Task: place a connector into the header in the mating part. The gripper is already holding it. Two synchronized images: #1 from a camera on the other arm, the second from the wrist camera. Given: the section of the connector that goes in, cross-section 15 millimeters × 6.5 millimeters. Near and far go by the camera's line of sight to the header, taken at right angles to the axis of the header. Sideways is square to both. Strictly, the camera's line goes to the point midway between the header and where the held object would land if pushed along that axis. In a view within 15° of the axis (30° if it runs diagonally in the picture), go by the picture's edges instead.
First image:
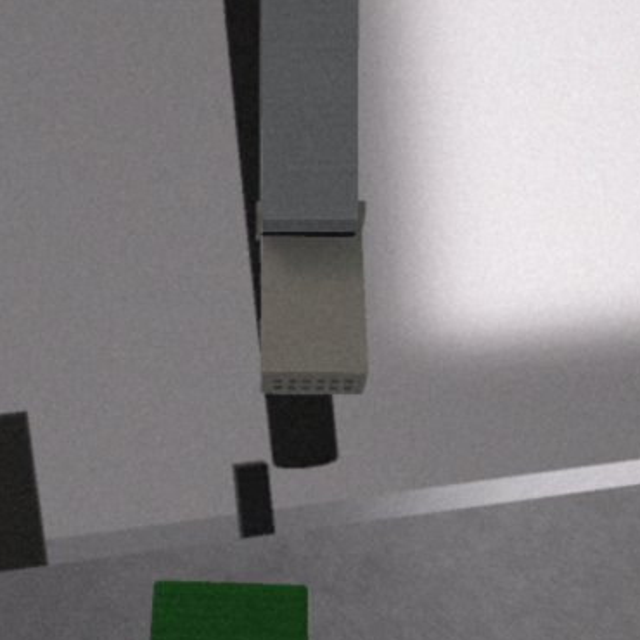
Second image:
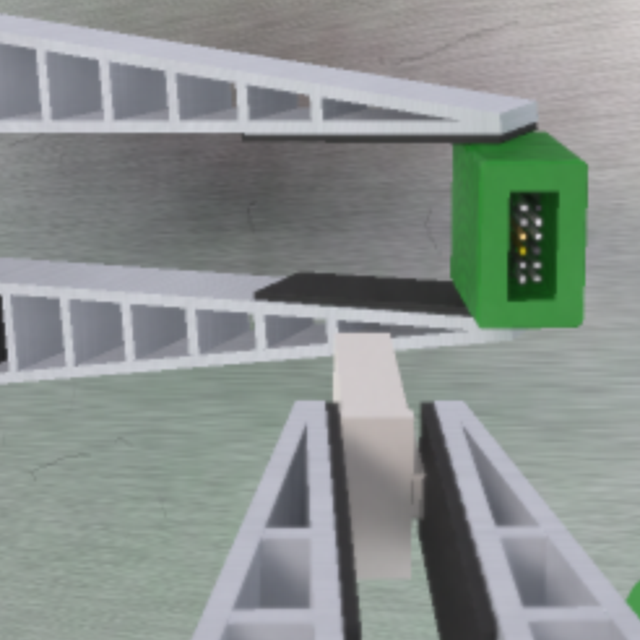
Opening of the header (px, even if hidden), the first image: (230, 596)
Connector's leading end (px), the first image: (313, 384)
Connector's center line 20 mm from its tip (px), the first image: (310, 268)
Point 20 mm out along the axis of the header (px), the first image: (233, 480)
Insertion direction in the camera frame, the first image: [-0.04, 0.90, -0.43]
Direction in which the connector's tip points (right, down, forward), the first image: [-0.03, 0.92, -0.40]
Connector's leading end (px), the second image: (360, 393)
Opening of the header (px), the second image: (532, 246)
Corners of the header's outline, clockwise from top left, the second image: (509, 191), (559, 190), (555, 300), (506, 301)
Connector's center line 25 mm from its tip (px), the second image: (373, 479)
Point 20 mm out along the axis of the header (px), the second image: (567, 287)
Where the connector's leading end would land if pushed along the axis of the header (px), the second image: (344, 330)
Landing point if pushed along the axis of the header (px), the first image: (315, 542)
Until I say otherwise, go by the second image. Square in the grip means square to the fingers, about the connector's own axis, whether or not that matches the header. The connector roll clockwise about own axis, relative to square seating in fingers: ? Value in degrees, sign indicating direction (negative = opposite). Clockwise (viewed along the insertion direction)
0
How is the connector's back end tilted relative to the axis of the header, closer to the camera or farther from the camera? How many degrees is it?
Closer, 2°
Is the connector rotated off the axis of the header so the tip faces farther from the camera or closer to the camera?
Farther
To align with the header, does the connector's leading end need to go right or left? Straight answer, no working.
Right
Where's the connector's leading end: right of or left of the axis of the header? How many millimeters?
Left, 27.8 mm
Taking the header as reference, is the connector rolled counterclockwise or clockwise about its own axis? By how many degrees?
Clockwise, 1°
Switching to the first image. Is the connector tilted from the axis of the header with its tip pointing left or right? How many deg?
Right, 1°
